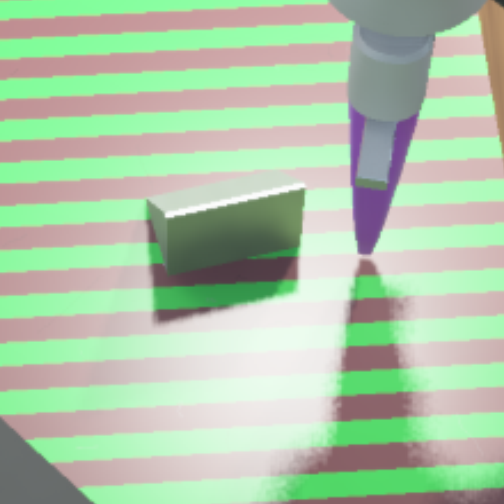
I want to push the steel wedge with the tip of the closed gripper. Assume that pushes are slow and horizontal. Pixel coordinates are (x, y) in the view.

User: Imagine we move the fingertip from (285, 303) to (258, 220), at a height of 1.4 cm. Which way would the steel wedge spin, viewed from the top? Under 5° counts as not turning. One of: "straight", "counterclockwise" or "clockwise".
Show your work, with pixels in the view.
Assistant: In the view, it goes mostly up.
The center of mass is at (226, 214).
The push's line passes right of the center of mass.
Pushing up, right of the center of mass, turns it counterclockwise.
Answer: counterclockwise
